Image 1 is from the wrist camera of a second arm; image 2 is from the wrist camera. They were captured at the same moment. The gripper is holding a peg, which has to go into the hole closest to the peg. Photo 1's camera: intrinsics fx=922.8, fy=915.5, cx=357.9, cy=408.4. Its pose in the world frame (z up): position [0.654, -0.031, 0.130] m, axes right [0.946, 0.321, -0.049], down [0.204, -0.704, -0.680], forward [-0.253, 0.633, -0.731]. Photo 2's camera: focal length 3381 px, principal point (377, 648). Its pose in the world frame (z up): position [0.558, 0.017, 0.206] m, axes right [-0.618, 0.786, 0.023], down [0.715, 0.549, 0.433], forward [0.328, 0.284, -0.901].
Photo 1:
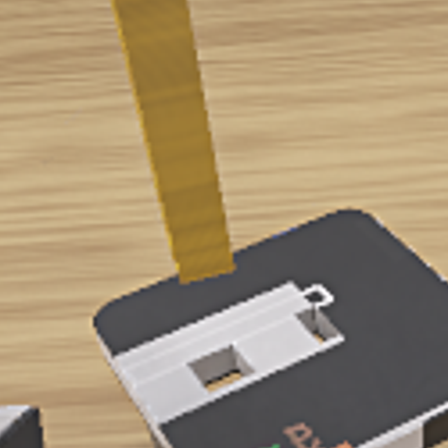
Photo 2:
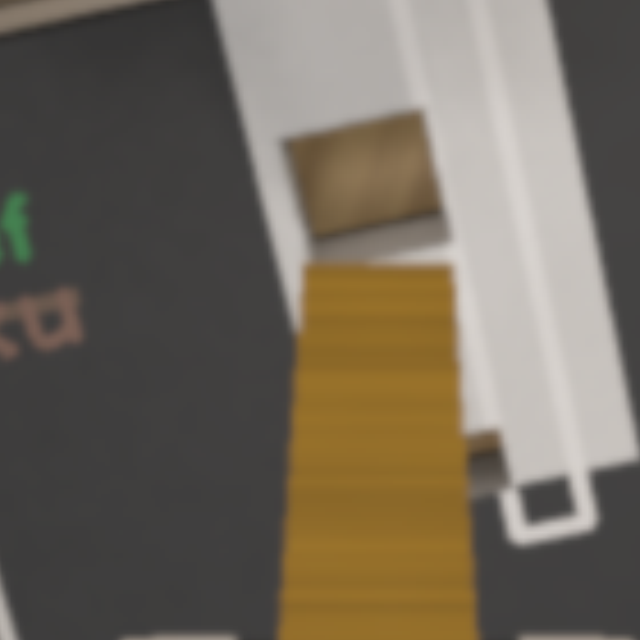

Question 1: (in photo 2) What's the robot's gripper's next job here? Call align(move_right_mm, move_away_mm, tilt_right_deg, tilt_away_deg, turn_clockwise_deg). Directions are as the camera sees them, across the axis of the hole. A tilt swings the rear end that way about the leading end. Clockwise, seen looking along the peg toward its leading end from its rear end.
align(-0.1, -0.6, 1, 0, -13)

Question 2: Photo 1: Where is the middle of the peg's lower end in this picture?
(202, 260)

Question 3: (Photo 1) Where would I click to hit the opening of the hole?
(221, 366)

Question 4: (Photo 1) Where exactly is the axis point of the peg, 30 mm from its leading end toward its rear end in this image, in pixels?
(157, 45)

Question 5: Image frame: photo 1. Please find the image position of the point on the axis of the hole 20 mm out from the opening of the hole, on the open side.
(197, 259)

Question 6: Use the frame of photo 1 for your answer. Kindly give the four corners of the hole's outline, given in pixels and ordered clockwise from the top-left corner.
(187, 362), (232, 342), (255, 371), (209, 392)

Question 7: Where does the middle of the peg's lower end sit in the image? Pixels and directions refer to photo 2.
(378, 333)

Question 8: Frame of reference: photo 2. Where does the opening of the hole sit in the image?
(367, 193)

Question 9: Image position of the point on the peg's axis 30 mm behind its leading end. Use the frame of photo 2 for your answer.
(378, 601)

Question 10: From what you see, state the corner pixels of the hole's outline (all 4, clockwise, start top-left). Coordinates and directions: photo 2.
(281, 141), (422, 109), (452, 244), (313, 275)

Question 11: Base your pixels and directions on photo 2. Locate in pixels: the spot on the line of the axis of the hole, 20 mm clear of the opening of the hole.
(376, 324)

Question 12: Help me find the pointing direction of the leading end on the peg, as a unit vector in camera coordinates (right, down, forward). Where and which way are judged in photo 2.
[0.00, -0.44, 0.90]

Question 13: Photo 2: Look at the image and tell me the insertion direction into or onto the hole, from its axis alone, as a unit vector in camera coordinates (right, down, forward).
[-0.02, -0.43, 0.90]

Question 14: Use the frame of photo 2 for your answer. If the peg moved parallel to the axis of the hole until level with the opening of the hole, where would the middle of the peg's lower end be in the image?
(369, 204)

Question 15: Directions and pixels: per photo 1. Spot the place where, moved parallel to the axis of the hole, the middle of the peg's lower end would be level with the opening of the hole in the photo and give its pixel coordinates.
(225, 365)
